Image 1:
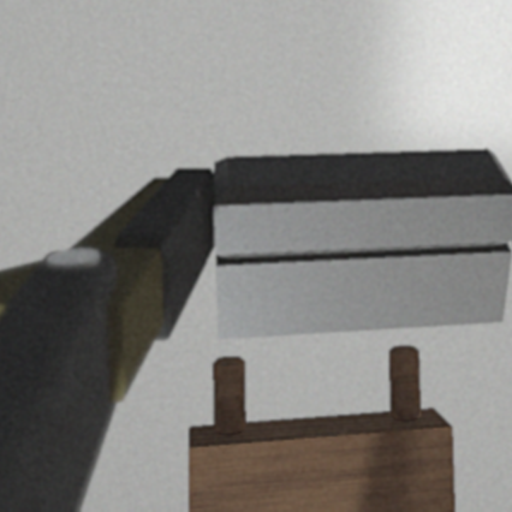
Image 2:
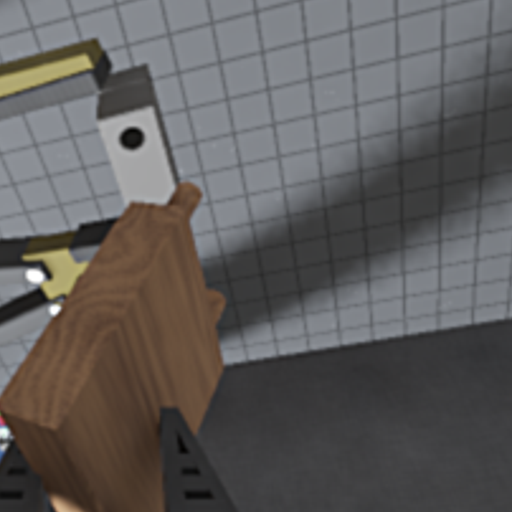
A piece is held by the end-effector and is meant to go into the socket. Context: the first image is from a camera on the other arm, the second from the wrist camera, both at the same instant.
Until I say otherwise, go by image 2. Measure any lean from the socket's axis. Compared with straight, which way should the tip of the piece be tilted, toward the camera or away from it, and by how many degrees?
Away from the camera, 4°
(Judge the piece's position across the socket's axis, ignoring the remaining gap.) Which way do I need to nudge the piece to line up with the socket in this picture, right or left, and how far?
Left, 9.5 mm
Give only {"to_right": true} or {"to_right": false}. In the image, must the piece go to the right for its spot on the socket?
{"to_right": false}
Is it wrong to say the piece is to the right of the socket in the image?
No
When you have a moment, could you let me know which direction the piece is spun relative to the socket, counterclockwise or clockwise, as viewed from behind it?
Clockwise
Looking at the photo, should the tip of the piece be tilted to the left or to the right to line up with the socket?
To the left.
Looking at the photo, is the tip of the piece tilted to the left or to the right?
To the right.
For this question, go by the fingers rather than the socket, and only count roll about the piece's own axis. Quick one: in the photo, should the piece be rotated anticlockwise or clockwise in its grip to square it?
It should be rotated clockwise in its grip.
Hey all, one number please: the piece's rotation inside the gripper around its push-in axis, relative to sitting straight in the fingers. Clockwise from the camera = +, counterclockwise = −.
-17°
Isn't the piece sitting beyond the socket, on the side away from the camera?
Yes
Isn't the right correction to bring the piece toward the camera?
Yes
